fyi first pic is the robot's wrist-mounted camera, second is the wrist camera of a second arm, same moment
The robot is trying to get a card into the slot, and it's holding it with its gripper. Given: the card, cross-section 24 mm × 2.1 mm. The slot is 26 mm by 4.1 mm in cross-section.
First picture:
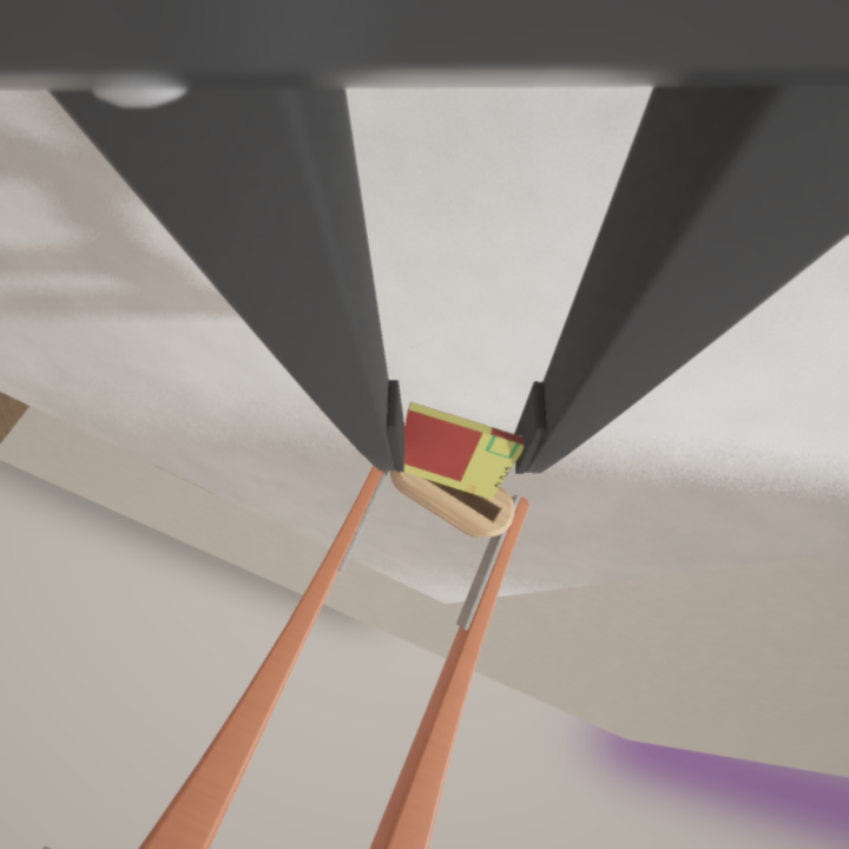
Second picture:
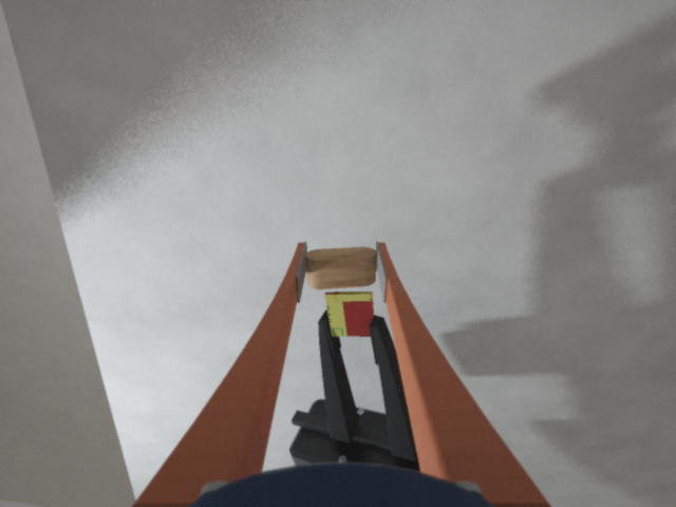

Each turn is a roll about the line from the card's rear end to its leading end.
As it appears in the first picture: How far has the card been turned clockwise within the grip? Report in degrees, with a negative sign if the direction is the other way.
+15.3
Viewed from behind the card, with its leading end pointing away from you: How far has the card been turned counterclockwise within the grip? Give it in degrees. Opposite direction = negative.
-15.3
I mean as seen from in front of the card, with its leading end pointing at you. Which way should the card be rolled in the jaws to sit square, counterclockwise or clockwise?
Clockwise
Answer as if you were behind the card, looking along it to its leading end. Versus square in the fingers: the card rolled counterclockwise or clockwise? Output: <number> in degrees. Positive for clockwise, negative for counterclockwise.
+15.3
